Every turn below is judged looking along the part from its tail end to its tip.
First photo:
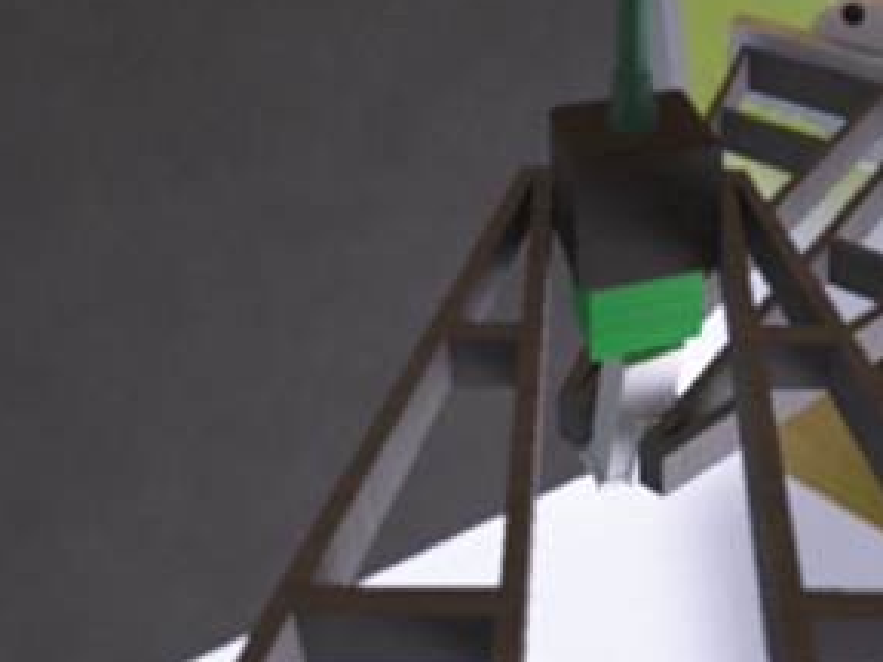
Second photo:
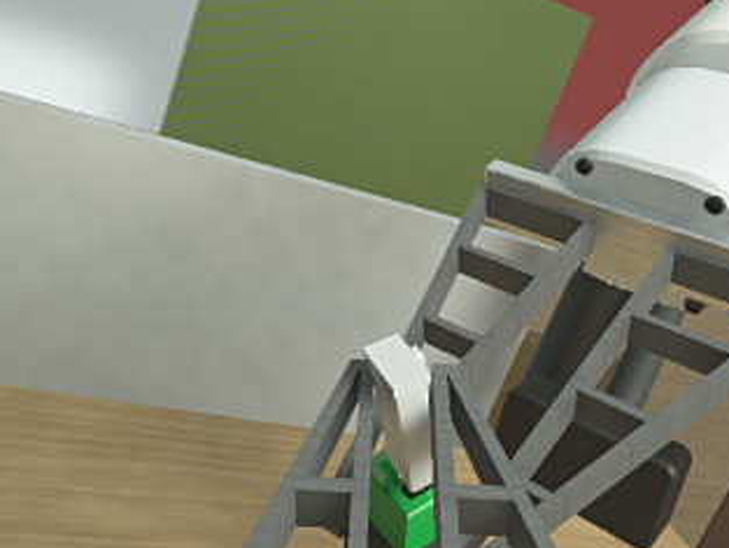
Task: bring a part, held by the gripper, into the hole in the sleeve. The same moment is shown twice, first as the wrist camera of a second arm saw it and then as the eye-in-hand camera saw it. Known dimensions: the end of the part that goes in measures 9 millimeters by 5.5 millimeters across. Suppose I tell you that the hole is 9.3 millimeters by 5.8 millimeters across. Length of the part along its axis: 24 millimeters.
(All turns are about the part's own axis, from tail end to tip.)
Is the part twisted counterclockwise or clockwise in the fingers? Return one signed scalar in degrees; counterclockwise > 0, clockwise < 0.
28

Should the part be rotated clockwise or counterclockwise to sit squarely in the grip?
clockwise

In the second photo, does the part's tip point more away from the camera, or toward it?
away
